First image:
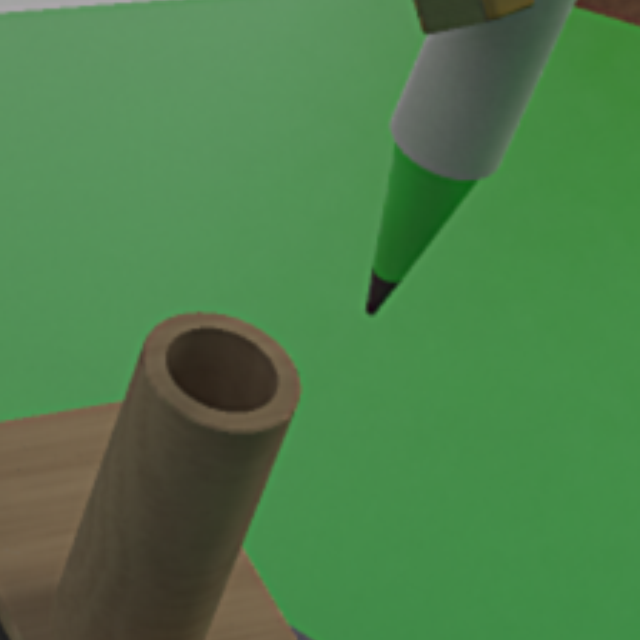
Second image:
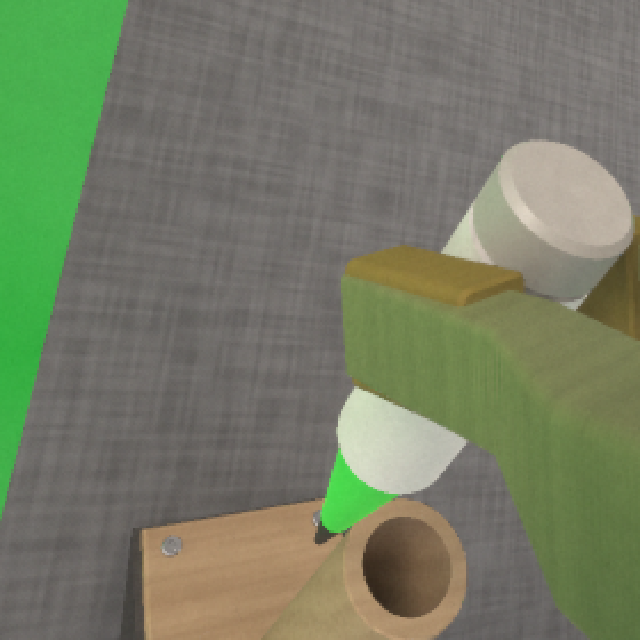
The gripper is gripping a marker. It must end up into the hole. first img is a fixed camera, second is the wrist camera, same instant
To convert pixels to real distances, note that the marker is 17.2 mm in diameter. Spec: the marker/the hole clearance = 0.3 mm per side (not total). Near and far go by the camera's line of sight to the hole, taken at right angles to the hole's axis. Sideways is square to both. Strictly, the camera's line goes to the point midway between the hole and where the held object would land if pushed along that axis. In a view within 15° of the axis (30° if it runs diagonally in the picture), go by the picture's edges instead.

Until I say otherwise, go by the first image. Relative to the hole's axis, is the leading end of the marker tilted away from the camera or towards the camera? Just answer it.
Towards
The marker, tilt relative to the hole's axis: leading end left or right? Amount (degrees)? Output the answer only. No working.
2 degrees left
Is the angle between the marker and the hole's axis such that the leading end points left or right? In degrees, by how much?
2 degrees left
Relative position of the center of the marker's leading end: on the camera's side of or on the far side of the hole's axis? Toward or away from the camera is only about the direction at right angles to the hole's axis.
Far side
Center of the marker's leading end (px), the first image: (370, 311)
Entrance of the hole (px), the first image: (222, 369)
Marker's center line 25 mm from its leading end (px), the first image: (424, 189)
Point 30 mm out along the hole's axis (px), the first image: (275, 227)
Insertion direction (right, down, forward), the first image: [-0.22, 0.78, 0.59]
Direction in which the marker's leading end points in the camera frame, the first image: [-0.26, 0.79, 0.55]
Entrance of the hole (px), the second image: (408, 564)
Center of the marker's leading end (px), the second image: (319, 539)
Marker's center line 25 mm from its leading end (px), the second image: (372, 466)
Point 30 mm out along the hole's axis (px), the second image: (482, 484)
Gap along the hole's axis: 11.6 mm
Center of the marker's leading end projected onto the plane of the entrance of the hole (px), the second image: (294, 571)
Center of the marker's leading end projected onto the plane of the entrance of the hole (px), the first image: (348, 365)
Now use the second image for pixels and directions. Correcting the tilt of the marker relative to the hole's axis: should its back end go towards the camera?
No
